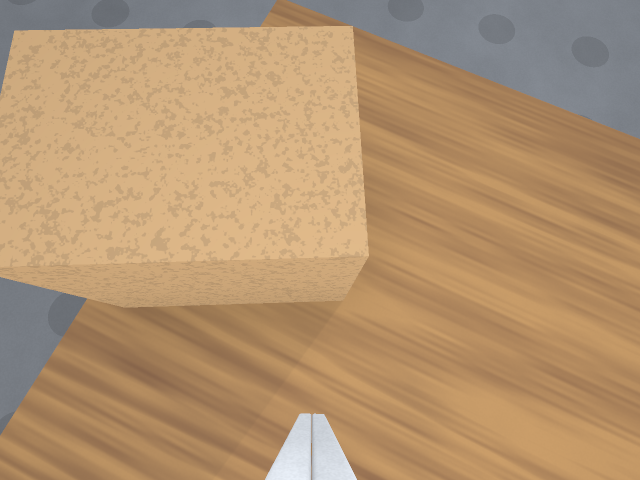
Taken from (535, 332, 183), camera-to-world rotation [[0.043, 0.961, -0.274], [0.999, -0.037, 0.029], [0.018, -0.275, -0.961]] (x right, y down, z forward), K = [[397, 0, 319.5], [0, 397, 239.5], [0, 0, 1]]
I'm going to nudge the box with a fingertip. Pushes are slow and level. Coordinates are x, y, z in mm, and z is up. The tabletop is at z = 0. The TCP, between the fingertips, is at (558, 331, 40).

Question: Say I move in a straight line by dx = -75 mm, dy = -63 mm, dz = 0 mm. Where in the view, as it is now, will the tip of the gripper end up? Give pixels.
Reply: (138, 215)

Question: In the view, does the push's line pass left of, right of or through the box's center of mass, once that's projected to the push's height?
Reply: Left of it

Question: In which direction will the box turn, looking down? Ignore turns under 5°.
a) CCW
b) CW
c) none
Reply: b

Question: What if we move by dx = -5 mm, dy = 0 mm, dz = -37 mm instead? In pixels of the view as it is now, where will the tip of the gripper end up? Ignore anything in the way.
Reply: (311, 396)

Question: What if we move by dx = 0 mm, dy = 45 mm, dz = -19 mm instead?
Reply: (429, 410)

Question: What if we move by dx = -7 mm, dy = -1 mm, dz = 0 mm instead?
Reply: (306, 401)

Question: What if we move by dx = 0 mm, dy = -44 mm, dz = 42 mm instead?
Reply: (117, 466)

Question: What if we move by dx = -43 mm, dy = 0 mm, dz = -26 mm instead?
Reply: (307, 303)
